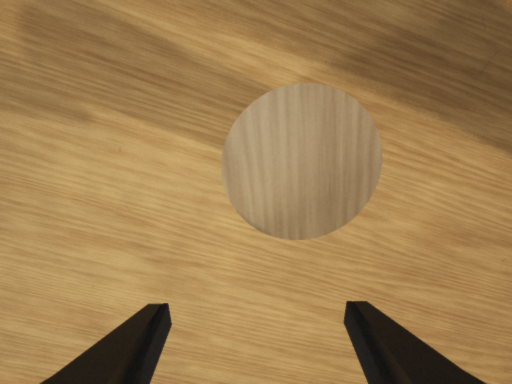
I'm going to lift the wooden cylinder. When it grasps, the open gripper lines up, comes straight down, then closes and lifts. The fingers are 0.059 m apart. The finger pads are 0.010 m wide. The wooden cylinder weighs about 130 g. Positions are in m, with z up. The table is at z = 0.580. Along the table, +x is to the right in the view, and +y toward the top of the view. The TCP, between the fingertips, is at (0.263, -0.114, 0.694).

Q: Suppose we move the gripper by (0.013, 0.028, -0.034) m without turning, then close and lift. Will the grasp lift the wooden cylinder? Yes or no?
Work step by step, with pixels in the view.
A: Open fingertips: (219, 200) and (356, 198)
Their height above the table: 0.080 m
Way in: clear.
The fingers overlap it by 0.022 m from their tips.
Width at the pads: 0.044 m
Once gripped, the pads press on it about 20° from head-on.
Weight: about 130 g
Center of mass: (283, 144), 0.019 m horizontally from the middle of where it's gripped
The pads can hold that.
Answer: Yes

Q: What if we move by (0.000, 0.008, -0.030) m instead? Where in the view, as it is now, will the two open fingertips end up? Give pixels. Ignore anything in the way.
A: (190, 243) and (323, 242)

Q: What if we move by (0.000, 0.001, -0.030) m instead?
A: (191, 259) and (322, 257)

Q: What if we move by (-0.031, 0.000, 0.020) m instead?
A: (29, 374) and (253, 371)
